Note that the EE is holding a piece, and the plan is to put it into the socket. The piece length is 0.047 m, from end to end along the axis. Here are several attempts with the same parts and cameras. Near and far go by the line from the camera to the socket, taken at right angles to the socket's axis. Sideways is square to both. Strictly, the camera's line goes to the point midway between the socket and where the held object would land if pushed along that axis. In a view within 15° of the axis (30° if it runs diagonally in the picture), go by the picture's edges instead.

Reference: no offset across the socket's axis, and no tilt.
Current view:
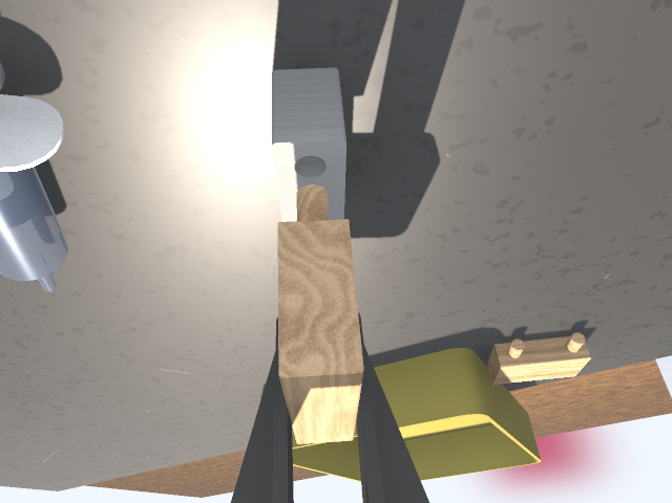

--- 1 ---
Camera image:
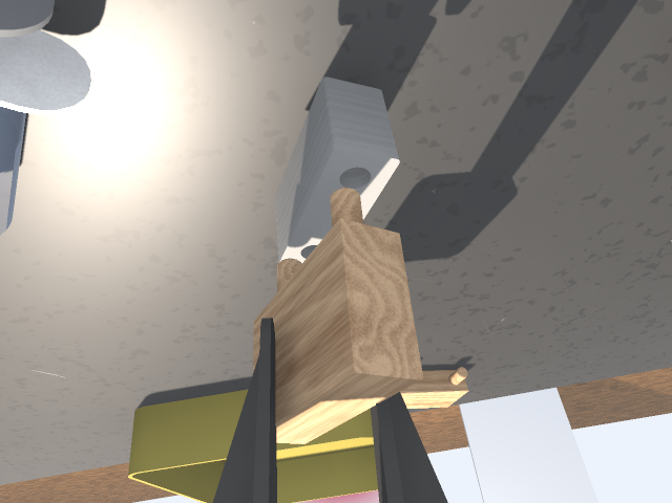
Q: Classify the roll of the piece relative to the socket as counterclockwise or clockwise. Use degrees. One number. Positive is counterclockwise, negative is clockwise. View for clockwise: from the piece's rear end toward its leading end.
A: -7.2

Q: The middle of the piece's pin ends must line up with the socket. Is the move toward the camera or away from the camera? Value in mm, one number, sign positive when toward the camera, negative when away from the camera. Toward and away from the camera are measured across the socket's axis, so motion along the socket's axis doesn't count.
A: -2.4

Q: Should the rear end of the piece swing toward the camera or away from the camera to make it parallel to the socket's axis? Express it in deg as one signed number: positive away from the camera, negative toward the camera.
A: -0.7
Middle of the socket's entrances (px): [332, 218]
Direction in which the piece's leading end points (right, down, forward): [-0.07, -0.84, 0.54]
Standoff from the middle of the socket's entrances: 5.7 mm

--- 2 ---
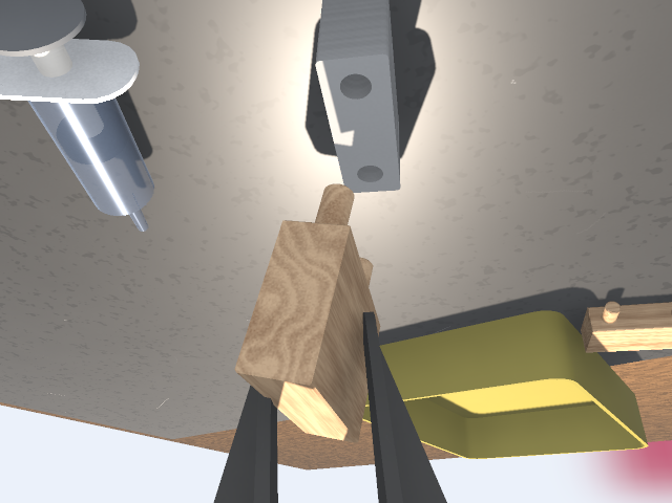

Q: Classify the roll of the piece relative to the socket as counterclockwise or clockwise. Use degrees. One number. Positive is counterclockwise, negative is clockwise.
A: +1.5

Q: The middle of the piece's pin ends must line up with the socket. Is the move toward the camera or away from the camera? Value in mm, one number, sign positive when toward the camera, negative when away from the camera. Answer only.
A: +7.3

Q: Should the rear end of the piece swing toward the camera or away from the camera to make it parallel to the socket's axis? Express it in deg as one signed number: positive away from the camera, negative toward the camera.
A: -2.2
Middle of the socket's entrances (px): [363, 134]
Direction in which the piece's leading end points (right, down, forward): [0.22, -0.85, 0.47]
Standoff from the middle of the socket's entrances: 26.9 mm

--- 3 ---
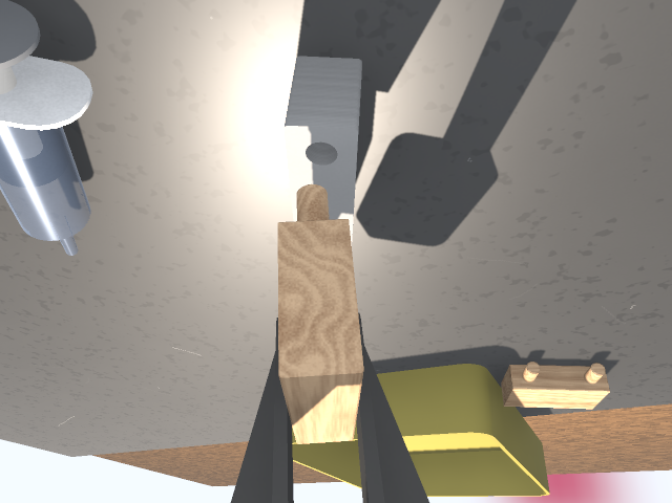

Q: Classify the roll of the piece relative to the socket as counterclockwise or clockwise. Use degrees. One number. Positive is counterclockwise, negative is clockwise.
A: 0.0

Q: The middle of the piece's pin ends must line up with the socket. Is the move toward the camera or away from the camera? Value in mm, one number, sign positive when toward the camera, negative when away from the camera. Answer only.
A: +1.8

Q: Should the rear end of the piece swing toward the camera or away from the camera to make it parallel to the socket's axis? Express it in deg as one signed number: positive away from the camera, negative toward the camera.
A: 0.0
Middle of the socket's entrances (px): [322, 197]
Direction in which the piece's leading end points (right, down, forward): [-0.07, -0.84, 0.54]
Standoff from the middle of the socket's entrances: 10.7 mm

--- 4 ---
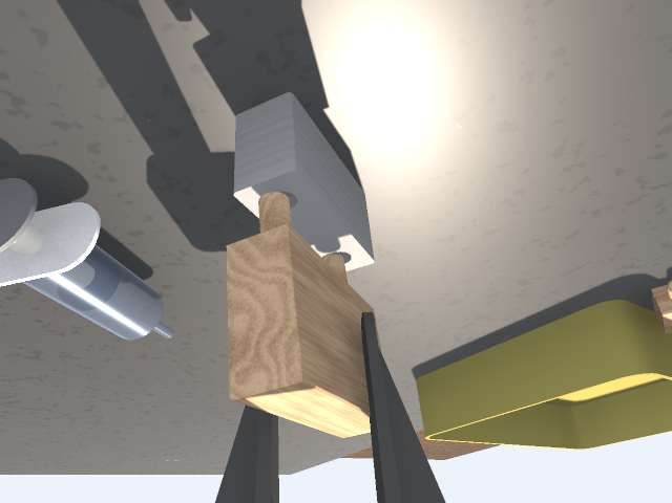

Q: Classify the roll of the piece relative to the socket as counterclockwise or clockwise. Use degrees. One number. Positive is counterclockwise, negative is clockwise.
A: -1.5

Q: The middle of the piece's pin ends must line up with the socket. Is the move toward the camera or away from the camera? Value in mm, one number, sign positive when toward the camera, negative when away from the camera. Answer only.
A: -4.7

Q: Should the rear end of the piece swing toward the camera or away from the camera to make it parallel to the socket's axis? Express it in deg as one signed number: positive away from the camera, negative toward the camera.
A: +0.2
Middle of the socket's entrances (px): [312, 232]
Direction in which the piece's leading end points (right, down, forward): [-0.13, -0.85, 0.51]
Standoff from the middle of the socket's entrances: 2.8 mm

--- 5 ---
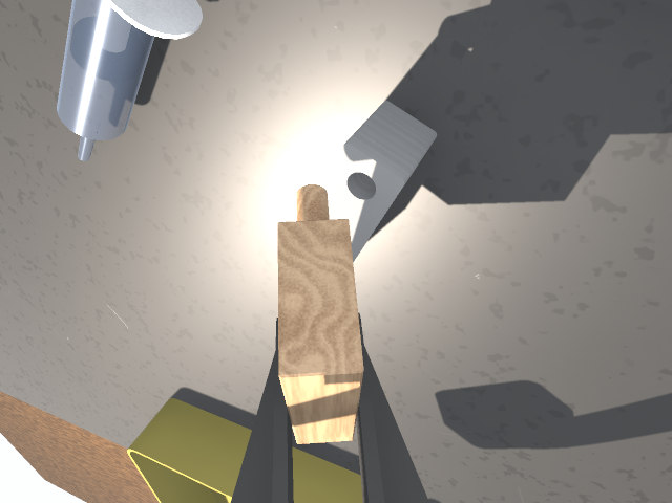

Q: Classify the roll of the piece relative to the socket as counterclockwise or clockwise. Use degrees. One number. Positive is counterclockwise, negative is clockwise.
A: +19.4

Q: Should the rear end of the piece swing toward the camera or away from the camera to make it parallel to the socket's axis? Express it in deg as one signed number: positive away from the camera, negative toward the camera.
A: -0.5
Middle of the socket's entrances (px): [337, 227]
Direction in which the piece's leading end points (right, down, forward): [-0.07, -0.84, 0.54]
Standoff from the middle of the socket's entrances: 6.7 mm

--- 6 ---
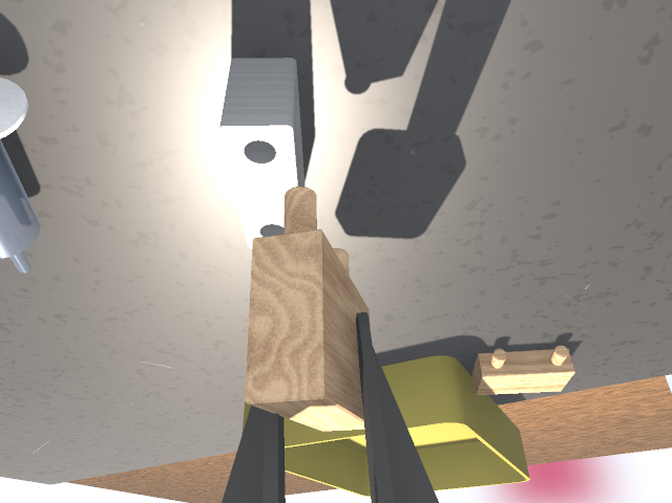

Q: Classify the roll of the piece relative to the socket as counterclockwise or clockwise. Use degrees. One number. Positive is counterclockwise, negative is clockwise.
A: +14.3

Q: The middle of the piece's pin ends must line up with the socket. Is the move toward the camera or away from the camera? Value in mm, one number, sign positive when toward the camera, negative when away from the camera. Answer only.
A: -4.0

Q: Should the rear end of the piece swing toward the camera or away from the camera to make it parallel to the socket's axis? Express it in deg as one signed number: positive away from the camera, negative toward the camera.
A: -9.0
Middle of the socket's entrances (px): [267, 196]
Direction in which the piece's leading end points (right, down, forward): [-0.03, -0.90, 0.43]
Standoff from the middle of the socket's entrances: 12.5 mm

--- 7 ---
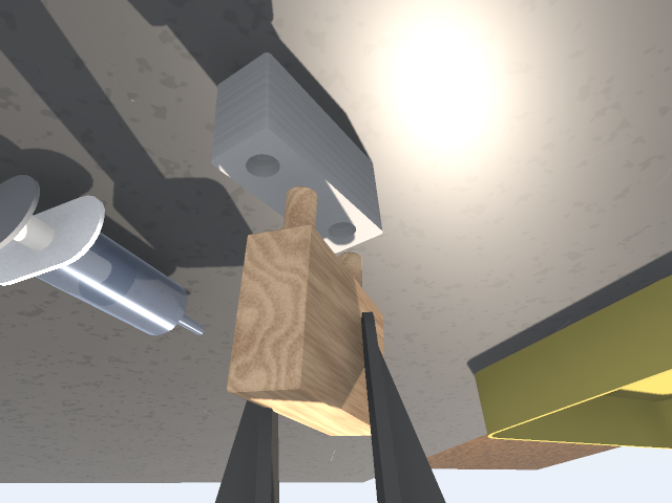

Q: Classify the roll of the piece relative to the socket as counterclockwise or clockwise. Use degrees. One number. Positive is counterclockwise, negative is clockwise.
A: -13.2

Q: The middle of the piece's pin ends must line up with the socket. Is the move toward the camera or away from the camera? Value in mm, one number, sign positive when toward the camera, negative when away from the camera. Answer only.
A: +5.7

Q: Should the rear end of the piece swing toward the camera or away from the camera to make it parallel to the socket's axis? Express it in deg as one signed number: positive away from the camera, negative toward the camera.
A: -4.7
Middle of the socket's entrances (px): [306, 201]
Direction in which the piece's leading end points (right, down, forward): [0.04, -0.88, 0.47]
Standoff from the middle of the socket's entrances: 4.9 mm
